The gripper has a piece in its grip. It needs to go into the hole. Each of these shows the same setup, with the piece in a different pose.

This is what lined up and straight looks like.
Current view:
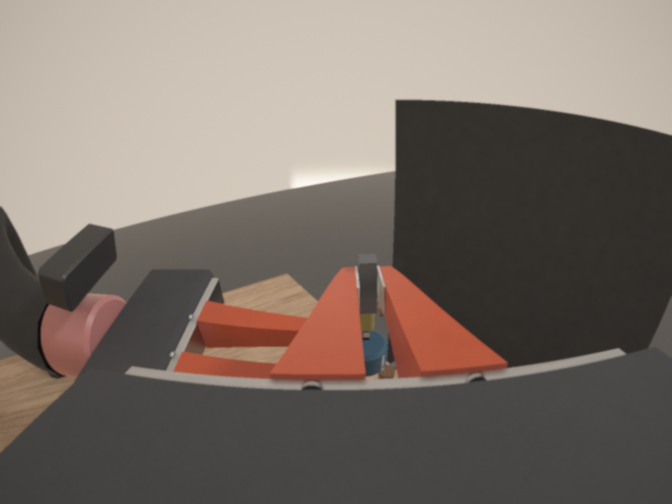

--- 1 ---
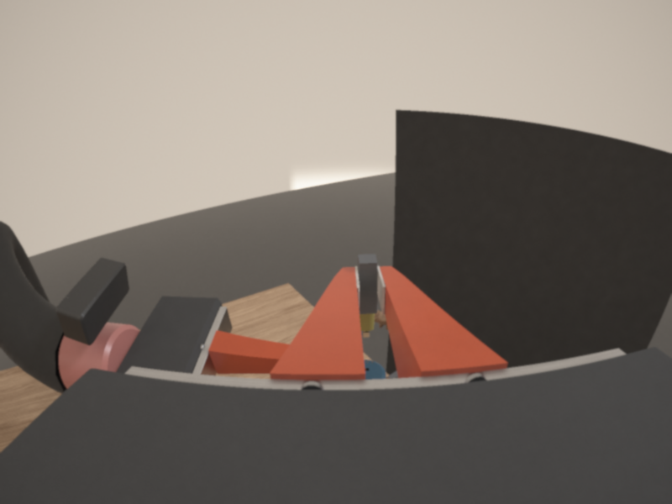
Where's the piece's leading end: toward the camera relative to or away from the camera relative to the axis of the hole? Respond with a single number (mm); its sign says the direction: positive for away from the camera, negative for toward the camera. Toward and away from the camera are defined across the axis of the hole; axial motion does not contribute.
1
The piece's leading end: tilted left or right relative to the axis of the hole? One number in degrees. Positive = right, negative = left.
0

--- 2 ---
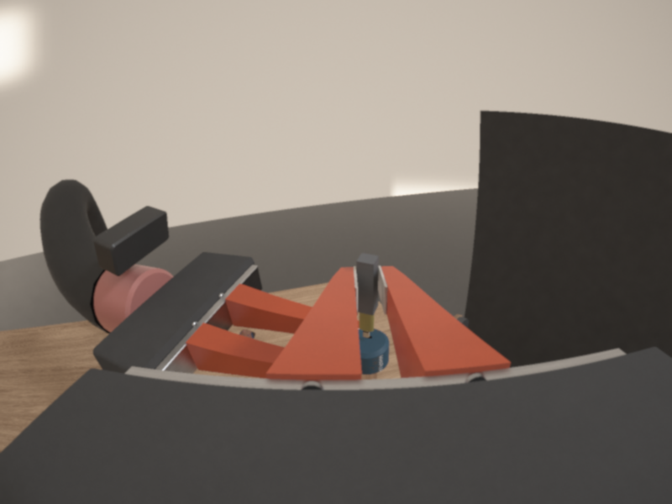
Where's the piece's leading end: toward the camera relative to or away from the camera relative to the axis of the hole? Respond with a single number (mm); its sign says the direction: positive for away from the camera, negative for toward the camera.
-2
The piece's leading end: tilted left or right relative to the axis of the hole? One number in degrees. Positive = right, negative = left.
-3

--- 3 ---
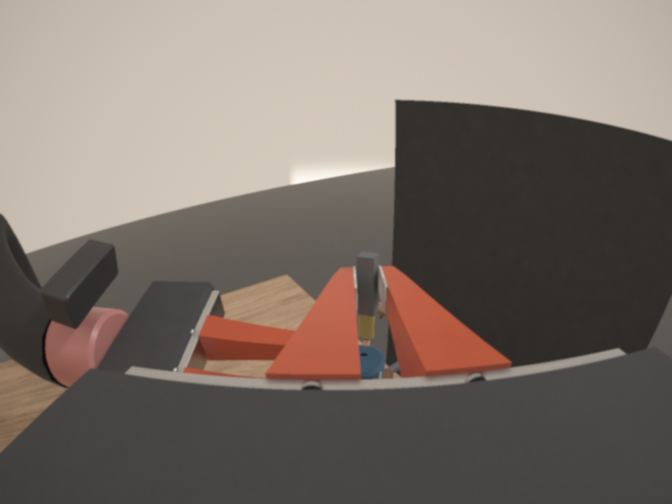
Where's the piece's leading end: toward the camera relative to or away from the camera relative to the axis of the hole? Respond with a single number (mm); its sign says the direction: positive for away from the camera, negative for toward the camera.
-6

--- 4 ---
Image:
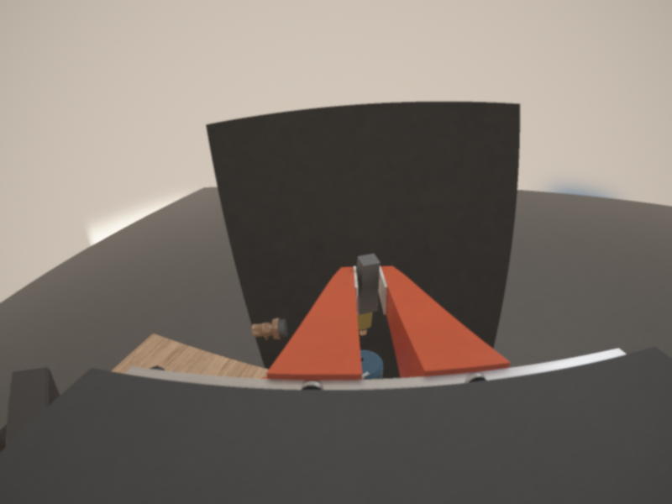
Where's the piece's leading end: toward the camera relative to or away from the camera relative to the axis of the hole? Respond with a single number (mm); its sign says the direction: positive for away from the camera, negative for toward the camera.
-2
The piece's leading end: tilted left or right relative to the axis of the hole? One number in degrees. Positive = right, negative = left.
-3

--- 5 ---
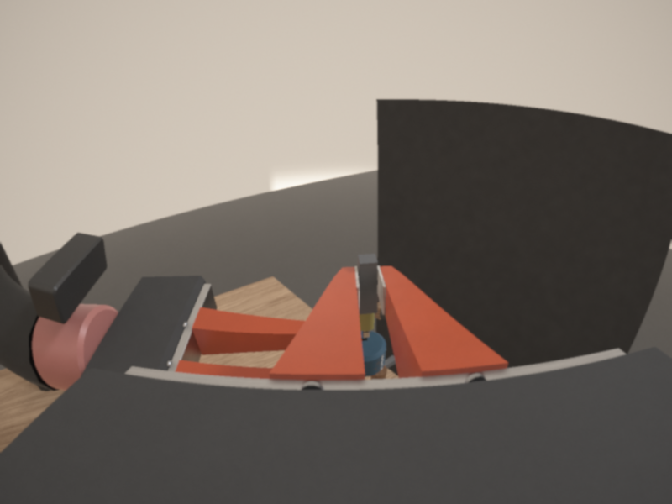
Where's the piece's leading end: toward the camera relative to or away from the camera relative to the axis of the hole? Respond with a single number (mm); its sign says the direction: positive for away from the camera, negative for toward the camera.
0
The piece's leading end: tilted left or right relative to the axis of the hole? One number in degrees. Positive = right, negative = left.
0
